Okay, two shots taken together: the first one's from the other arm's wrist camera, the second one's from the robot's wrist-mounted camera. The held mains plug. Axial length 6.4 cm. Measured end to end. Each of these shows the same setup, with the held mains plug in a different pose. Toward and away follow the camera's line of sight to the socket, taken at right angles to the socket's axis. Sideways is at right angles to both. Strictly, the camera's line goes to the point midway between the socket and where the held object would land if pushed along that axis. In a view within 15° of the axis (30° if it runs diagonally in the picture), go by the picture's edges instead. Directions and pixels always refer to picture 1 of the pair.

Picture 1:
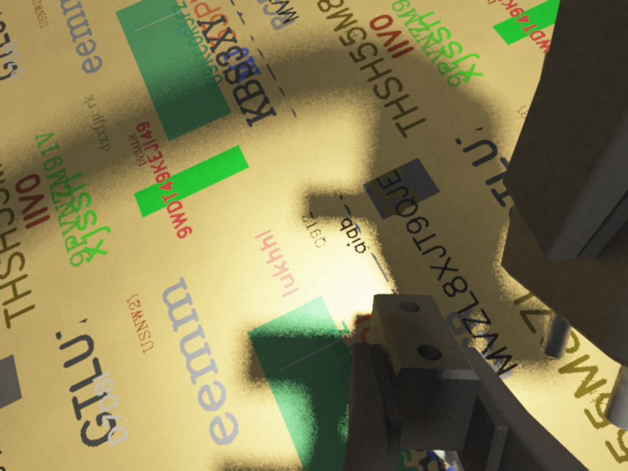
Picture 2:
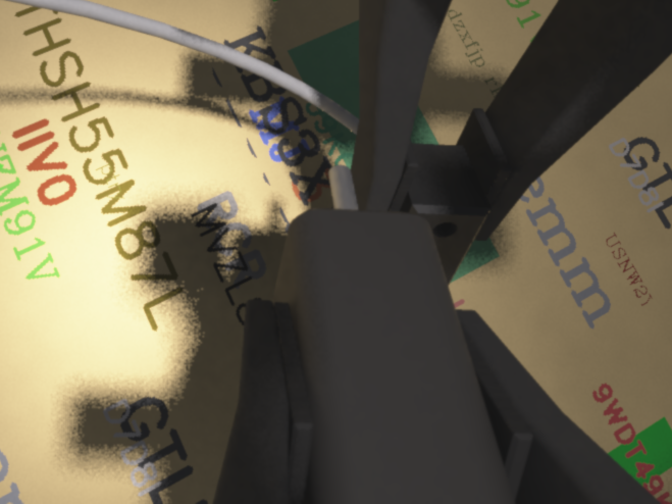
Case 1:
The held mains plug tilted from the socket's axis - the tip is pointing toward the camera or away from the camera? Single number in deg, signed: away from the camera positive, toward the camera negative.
-2
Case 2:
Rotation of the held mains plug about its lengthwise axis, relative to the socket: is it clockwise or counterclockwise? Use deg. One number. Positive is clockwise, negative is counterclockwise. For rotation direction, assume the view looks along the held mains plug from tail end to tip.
0
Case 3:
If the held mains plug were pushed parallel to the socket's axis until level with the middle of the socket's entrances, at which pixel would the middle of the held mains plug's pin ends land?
(579, 386)
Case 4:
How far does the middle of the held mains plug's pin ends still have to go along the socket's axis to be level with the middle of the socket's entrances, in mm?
0.7 mm

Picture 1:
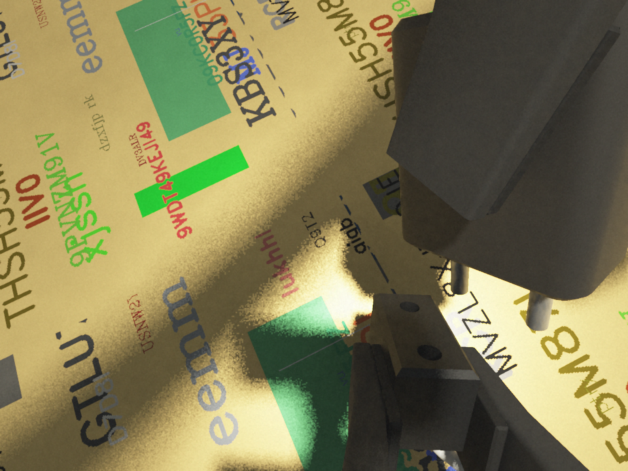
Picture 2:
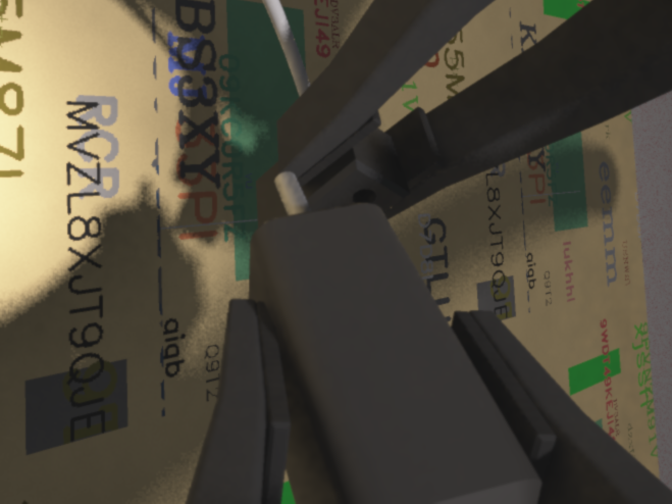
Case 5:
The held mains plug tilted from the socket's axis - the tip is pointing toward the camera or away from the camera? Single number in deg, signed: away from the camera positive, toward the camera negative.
11
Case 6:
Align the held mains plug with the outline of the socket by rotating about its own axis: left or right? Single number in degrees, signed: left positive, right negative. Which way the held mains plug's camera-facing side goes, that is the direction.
37
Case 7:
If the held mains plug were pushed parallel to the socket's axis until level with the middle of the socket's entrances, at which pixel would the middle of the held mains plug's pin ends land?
(488, 330)
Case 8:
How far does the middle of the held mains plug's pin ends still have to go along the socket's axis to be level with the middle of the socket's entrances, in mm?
6.7 mm

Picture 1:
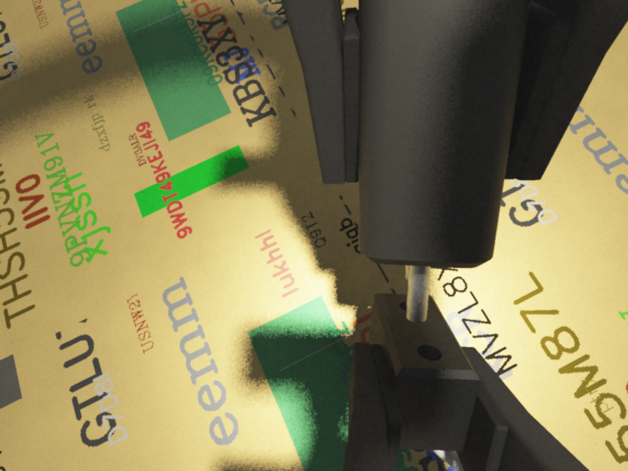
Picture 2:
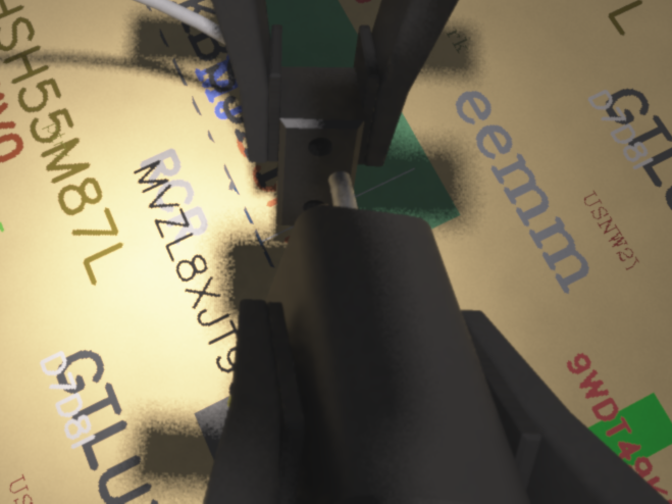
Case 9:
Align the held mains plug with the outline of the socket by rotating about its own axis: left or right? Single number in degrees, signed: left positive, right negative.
-12
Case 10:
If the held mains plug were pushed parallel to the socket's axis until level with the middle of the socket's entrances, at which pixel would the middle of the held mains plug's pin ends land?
(410, 323)
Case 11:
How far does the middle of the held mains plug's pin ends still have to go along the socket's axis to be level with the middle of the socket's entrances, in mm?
7.7 mm

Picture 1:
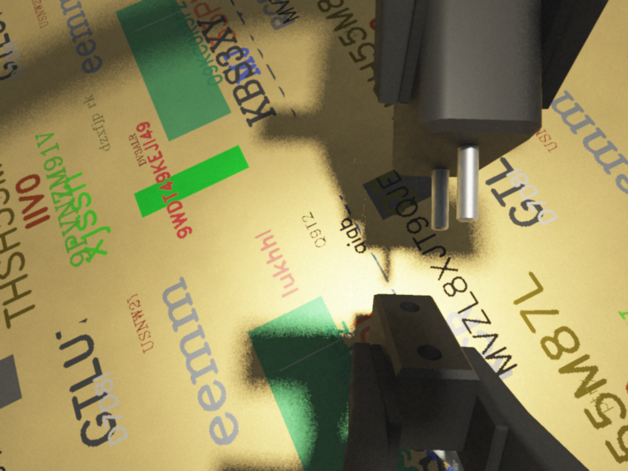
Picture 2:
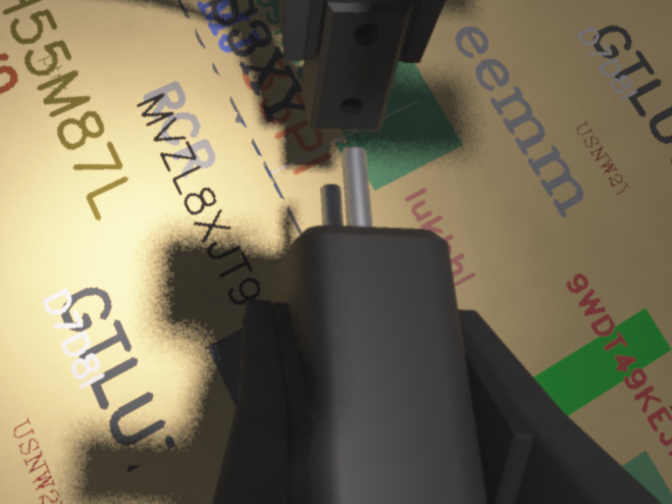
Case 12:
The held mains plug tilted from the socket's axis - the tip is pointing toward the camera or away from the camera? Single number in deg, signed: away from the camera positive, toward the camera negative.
-24
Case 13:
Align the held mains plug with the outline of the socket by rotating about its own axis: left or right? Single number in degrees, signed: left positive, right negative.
-2
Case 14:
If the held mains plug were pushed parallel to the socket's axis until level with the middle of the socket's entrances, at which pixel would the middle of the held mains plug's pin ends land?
(436, 312)
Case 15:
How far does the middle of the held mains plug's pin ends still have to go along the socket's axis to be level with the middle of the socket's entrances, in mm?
24.5 mm

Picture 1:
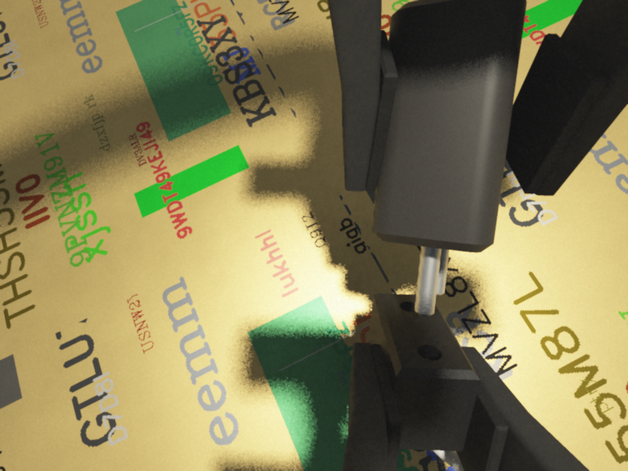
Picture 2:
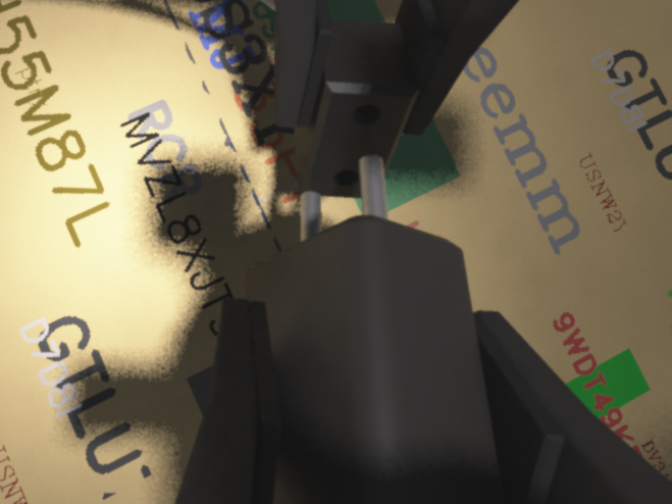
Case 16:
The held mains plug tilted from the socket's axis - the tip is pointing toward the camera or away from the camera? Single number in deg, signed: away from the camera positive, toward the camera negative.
-12
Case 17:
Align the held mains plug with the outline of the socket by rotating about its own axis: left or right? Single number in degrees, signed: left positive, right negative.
-26
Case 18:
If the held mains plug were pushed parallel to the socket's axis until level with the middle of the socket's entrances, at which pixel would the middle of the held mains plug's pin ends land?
(427, 319)
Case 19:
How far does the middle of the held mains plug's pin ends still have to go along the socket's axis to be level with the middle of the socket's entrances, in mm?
5.0 mm

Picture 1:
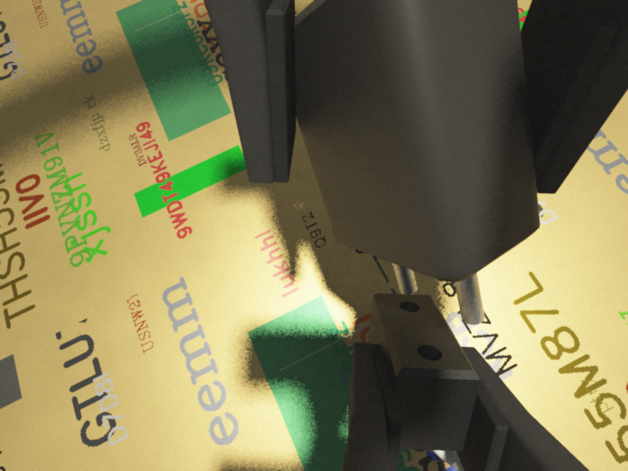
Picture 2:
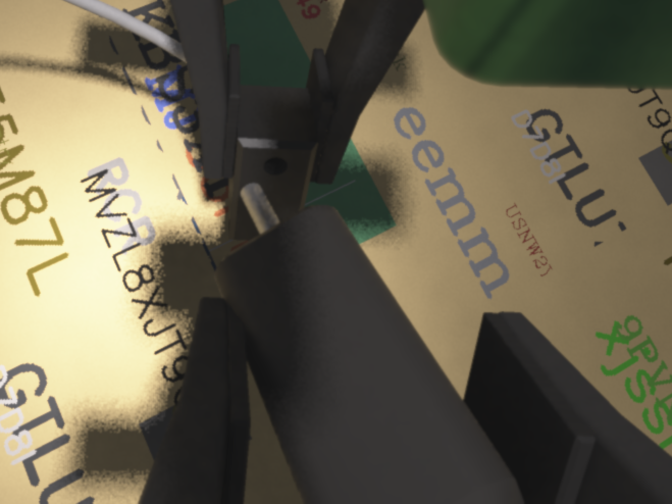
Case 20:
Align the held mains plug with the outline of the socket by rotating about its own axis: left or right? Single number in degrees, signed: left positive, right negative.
30
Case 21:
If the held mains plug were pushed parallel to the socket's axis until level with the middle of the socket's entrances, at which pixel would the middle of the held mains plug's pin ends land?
(431, 339)
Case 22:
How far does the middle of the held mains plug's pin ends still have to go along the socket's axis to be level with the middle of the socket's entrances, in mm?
9.6 mm
